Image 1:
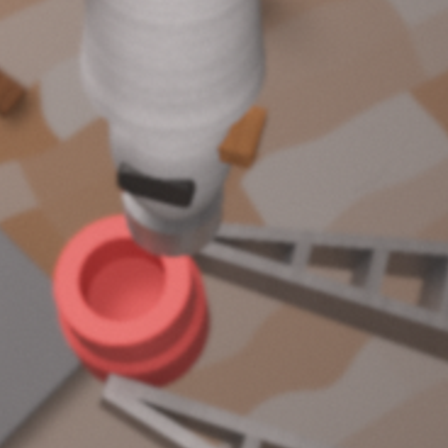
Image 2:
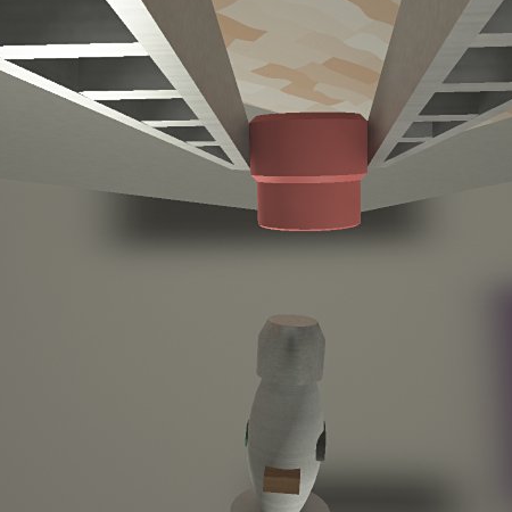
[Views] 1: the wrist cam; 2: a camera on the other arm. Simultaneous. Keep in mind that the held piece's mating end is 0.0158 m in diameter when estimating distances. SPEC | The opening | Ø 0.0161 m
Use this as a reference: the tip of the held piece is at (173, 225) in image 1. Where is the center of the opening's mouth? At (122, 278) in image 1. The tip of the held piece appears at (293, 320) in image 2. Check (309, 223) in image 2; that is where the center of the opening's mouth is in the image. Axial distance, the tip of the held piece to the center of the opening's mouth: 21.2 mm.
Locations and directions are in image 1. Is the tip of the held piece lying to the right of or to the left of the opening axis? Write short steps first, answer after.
Leading end at (173, 225), opening at (122, 278)
Gap along the axis ≈ 21.2 mm
Pushed straight in, it lands at (186, 272)
Its miss has a component of 62.6 px to the right
Scale that way ≈ 5.52 px/mm
Offset = 62.6 / 5.52 = 11.3 mm
Answer: Right
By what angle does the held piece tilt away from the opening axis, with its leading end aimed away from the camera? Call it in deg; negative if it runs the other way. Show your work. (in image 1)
If it were straight, the held piece would be seen about 25° from end-on
It's seen about 27° from end-on
Its back end leans 27 - 25 = 2° further from the camera, so its leading end points nearer to the camera
Answer: -2
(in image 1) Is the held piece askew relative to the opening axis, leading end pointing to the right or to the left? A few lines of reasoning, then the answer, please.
Leading end at (173, 225)
50 mm back along its center line: (172, 47)
If it were straight, that would be at (130, 65)
The difference has a component of 46.3 px to the right
At about 7.88 px/mm, that's 46.3 / 7.88 = 5.9 mm
Its back end leans asin(5.9 / 50) = 7° that way, so its leading end points to the left
Answer: Left
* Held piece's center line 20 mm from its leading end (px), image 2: (287, 403)
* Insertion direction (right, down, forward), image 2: [-0.02, -0.99, -0.17]
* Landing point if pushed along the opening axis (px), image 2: (291, 230)
